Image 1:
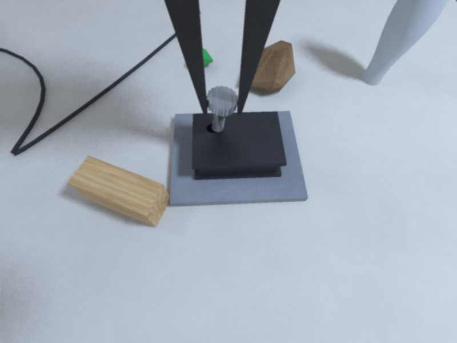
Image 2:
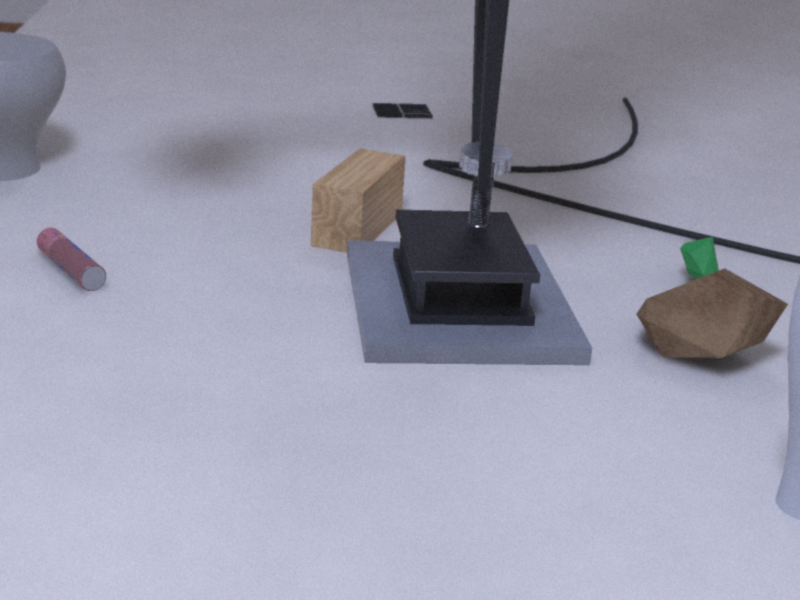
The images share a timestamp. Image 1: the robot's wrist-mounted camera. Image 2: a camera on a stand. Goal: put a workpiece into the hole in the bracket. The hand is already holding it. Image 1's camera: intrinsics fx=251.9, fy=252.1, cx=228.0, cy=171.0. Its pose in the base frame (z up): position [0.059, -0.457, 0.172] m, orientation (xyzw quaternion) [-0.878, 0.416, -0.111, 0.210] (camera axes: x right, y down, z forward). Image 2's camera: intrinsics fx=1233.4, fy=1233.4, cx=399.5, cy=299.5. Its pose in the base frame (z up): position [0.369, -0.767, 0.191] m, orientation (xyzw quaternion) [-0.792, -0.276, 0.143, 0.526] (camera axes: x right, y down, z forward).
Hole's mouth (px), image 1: (212, 128)
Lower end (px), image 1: (217, 127)
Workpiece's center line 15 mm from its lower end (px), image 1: (220, 113)
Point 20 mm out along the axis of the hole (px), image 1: (210, 109)
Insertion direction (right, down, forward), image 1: [-0.02, 0.46, 0.89]
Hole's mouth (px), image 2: (478, 223)
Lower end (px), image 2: (478, 223)
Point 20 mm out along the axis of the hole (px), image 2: (483, 173)
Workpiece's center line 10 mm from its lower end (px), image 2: (480, 199)
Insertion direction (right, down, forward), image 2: [-0.06, 0.91, 0.41]
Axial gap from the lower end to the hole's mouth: 1.5 mm
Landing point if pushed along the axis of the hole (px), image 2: (477, 226)
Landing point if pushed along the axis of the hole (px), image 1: (217, 129)

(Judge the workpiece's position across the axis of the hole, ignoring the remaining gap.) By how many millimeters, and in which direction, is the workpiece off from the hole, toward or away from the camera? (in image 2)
4.1 mm toward the camera

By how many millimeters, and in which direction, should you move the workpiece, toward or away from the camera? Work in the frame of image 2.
4.1 mm away from the camera

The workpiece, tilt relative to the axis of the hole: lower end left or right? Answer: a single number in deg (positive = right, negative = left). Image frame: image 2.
-1.1

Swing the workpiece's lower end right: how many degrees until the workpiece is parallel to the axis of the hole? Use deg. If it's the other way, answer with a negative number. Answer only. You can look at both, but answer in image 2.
1.1

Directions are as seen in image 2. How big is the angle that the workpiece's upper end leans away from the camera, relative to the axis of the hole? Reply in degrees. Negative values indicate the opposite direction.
-6.6

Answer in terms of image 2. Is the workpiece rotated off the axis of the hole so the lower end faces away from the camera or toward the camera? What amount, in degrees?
6.6° away
